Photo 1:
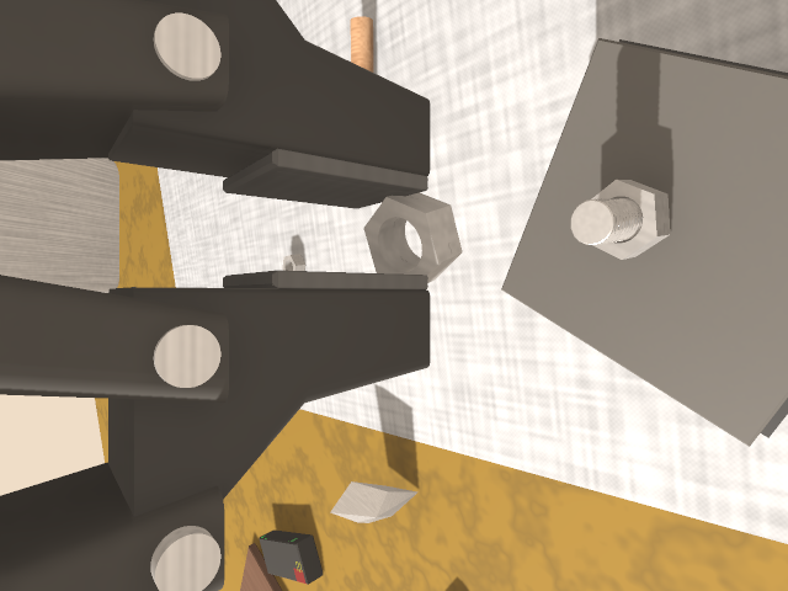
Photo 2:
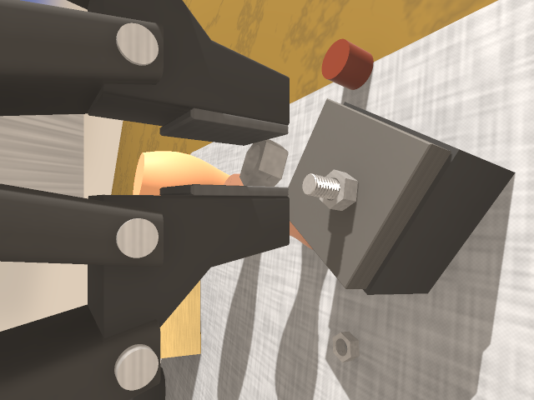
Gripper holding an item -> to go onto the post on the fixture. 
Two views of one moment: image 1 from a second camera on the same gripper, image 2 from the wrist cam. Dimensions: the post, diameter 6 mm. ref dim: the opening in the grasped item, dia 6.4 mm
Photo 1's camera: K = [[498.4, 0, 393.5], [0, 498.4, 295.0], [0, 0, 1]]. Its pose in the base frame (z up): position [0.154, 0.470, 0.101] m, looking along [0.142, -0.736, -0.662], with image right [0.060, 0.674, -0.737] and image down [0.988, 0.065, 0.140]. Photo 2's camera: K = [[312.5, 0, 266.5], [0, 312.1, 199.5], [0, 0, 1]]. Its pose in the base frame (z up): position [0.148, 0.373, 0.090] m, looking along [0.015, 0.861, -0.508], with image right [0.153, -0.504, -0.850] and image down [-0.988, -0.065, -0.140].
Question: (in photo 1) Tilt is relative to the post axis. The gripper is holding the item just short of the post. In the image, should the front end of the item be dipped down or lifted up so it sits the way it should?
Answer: down

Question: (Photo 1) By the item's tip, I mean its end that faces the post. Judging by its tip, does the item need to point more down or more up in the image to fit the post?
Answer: down

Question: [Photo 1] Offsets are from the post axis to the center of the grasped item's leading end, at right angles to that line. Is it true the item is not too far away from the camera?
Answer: No

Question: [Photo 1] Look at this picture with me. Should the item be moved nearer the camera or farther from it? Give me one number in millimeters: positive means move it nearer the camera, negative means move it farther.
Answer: +11.6 mm

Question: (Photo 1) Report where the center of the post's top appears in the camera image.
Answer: (590, 222)

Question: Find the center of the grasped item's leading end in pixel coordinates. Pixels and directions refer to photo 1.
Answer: (425, 234)

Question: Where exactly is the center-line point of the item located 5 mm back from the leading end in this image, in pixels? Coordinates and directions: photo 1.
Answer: (399, 244)

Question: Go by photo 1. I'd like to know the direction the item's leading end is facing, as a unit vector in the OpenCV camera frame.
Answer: [0.64, -0.31, 0.70]

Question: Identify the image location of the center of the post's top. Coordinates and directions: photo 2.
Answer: (308, 184)

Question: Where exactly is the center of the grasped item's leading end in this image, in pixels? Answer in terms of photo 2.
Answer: (274, 169)

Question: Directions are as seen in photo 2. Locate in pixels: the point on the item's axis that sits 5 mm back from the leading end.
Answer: (252, 160)

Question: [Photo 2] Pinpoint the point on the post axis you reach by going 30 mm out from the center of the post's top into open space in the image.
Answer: (200, 161)

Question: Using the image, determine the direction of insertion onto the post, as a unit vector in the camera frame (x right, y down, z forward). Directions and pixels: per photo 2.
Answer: [0.85, 0.14, 0.51]

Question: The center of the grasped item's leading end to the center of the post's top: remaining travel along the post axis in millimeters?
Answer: 18.3 mm

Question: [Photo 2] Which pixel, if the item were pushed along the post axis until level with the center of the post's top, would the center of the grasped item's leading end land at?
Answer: (340, 184)

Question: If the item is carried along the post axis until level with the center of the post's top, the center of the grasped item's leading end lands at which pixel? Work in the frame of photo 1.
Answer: (513, 227)

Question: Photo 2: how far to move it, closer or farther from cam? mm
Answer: farther, 11.5 mm

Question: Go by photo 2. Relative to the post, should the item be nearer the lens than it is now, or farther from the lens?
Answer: Farther

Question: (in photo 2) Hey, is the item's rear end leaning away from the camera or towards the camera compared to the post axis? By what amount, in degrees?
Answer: 7° away

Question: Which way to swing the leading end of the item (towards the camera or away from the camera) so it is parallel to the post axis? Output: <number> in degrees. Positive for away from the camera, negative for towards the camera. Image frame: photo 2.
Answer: 7
